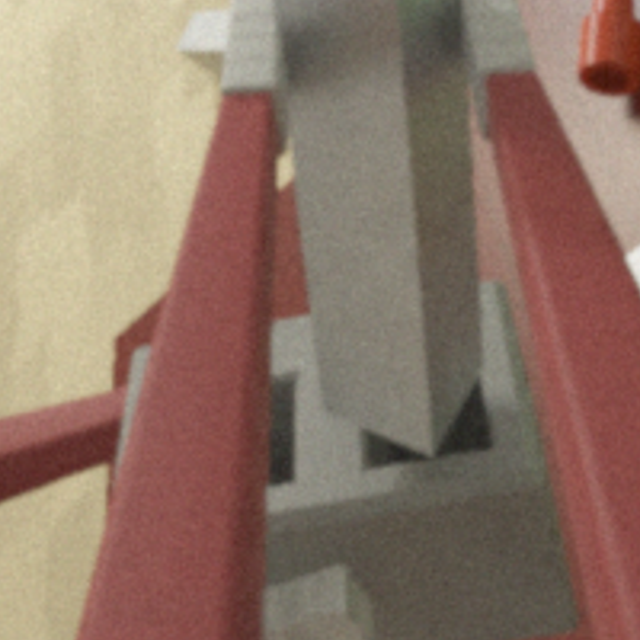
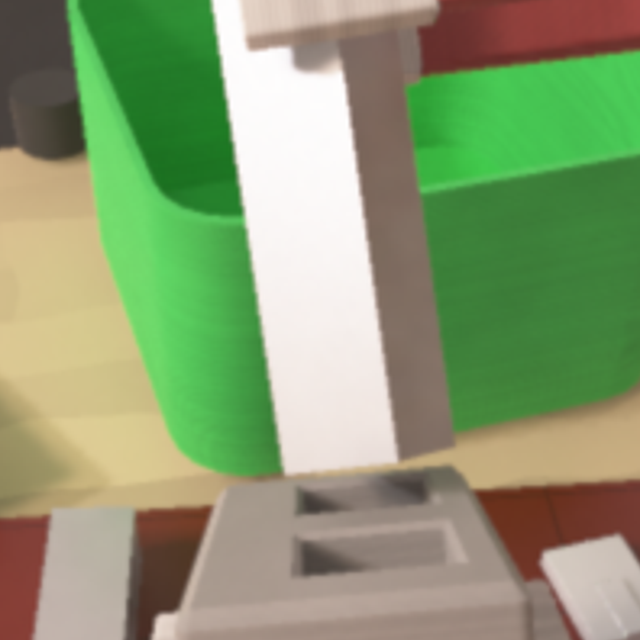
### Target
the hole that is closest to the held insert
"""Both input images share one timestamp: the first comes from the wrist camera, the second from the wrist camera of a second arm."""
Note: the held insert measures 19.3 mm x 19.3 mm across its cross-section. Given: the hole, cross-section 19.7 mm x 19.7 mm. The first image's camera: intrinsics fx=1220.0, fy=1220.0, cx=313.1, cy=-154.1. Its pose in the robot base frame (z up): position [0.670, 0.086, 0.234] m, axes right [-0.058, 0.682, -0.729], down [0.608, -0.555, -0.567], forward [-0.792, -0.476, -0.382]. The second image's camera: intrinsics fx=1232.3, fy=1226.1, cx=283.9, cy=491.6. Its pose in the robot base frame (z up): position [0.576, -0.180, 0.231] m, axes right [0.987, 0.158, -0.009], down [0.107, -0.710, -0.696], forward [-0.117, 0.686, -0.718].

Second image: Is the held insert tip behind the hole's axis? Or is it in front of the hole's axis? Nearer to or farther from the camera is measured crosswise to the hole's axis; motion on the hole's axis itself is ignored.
In front
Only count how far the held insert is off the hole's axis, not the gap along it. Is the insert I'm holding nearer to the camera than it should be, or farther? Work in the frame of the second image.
It's nearer than it should be.
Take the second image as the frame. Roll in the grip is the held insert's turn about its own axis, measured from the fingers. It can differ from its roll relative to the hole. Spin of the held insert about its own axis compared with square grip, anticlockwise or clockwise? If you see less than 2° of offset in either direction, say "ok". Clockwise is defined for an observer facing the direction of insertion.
Clockwise
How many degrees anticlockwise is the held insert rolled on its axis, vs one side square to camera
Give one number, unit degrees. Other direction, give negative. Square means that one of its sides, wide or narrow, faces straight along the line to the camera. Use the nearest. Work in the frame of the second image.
-30
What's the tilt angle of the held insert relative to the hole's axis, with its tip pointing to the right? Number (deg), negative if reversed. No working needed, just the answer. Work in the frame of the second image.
3
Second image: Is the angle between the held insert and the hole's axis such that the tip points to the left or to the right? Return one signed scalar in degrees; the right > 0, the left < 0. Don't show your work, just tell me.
3
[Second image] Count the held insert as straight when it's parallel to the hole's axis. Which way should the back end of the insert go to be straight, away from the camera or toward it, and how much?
Toward the camera, 8 degrees.
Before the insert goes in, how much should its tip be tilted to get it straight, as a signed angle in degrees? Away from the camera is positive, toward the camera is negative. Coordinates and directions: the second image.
+8°
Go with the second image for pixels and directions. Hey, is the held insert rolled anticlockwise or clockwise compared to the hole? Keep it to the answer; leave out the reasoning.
Clockwise
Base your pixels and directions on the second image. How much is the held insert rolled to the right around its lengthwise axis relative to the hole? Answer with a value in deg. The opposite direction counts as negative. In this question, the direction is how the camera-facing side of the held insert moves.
-31
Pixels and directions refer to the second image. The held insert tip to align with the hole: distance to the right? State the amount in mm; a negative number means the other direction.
-1.4
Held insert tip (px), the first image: (404, 388)
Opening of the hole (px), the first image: (423, 401)
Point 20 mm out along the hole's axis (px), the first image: (397, 315)
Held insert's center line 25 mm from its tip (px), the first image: (393, 266)
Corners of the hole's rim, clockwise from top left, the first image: (362, 363), (475, 342), (491, 444), (367, 465)
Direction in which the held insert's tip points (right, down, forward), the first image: [0.09, 0.92, 0.39]
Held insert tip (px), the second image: (371, 460)
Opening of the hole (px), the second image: (365, 492)
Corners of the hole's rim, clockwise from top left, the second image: (302, 485), (423, 473), (434, 501), (301, 513)
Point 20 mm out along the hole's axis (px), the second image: (353, 365)
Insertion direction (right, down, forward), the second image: [0.10, 0.97, 0.22]
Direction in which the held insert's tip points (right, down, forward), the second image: [0.15, 0.99, 0.07]
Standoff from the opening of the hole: 5.4 mm
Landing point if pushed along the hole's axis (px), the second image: (374, 495)
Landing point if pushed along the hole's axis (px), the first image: (411, 411)
